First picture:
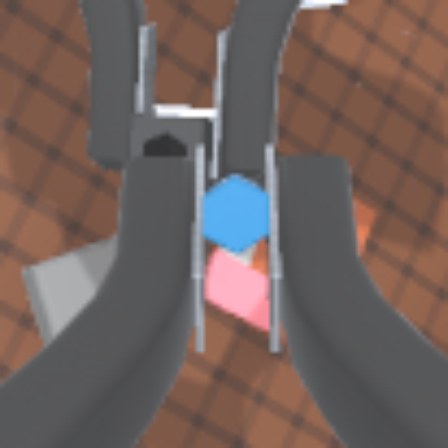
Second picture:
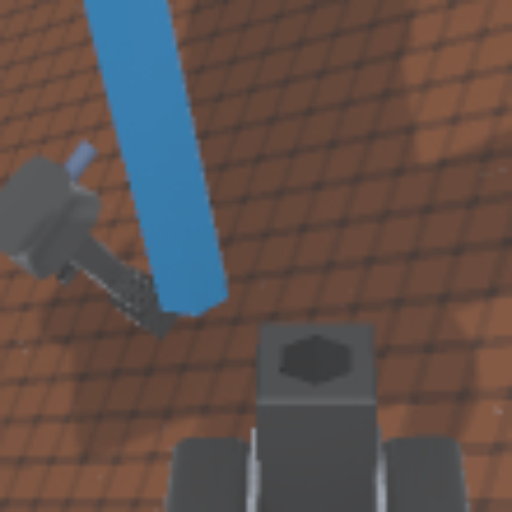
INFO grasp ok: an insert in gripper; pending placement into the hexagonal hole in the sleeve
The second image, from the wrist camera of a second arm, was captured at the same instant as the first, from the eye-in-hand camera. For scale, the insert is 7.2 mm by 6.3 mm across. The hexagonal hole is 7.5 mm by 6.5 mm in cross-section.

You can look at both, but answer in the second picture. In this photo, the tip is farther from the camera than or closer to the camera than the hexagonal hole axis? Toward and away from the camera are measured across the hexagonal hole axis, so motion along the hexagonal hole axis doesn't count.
Farther
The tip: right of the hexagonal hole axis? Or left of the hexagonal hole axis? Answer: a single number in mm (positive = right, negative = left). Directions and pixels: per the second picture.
-11
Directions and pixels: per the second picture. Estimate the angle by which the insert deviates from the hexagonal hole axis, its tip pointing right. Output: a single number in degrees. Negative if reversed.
+7.0
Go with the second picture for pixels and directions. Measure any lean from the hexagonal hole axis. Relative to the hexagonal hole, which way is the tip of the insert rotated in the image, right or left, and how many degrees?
Right, 7.0 degrees
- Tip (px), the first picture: (235, 198)
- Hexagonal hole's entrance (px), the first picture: (164, 157)
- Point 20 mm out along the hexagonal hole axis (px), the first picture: (138, 161)
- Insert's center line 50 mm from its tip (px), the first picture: (236, 209)
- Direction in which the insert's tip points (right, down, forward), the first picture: [0.03, -0.02, 1.00]
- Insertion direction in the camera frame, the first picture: [0.15, -0.05, 0.99]
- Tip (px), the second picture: (193, 293)
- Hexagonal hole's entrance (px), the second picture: (315, 359)
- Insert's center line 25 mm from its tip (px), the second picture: (137, 49)
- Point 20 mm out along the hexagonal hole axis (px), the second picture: (314, 169)
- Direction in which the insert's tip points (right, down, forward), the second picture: [0.13, 0.69, 0.71]
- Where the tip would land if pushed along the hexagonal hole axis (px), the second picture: (196, 328)
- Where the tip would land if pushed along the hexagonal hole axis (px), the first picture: (239, 196)
